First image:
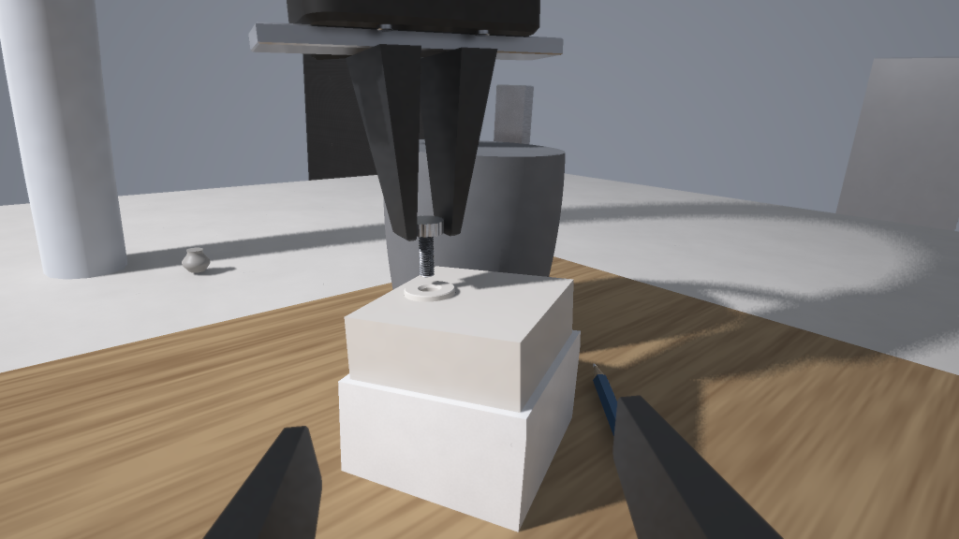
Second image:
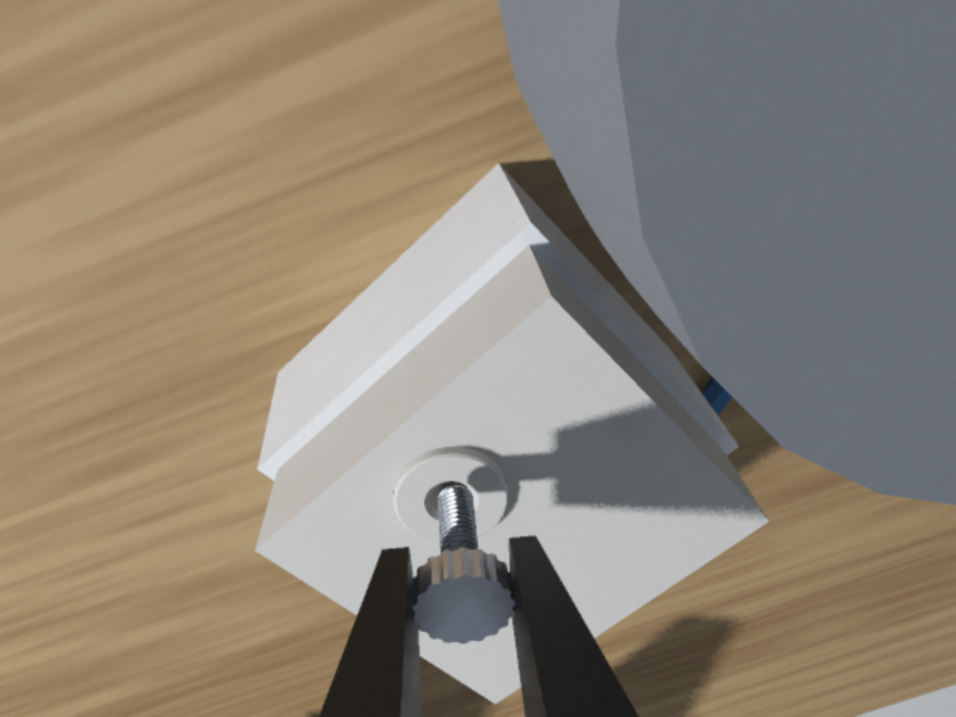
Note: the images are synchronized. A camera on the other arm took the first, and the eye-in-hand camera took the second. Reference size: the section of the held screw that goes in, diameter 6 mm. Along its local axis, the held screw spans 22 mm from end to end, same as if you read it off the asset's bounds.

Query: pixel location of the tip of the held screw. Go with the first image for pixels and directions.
(427, 274)
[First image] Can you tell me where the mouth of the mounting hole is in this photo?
(429, 287)
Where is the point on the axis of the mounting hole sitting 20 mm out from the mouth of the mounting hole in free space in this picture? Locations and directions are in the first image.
(427, 238)
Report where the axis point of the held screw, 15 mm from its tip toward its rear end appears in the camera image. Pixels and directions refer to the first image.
(426, 238)
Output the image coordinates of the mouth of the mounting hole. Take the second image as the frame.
(451, 501)
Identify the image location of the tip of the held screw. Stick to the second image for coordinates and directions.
(455, 498)
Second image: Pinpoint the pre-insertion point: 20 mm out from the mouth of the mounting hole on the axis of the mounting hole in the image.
(457, 589)
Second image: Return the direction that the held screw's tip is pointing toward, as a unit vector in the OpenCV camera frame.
[-0.08, -0.53, 0.85]
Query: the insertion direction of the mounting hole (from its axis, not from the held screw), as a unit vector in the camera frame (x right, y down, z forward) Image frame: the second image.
[-0.08, -0.47, 0.88]
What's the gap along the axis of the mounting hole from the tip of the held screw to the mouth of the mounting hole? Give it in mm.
4.1 mm
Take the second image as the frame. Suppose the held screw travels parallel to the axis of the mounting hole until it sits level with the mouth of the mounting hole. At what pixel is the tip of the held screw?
(454, 482)
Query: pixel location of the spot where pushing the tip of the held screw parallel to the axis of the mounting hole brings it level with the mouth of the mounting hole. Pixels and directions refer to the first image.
(427, 284)
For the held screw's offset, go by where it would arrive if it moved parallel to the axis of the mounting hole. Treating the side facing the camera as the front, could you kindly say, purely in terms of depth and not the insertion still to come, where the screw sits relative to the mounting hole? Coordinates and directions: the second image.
In front of it
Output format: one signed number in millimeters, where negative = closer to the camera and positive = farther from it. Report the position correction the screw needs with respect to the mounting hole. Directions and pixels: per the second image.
4.2
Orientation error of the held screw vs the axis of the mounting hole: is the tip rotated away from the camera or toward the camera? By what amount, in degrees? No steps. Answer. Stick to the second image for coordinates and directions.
4° toward
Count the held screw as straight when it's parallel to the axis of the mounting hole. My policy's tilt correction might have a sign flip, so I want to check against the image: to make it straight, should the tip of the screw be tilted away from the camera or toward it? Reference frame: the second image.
The tip should be tilted away from the camera.
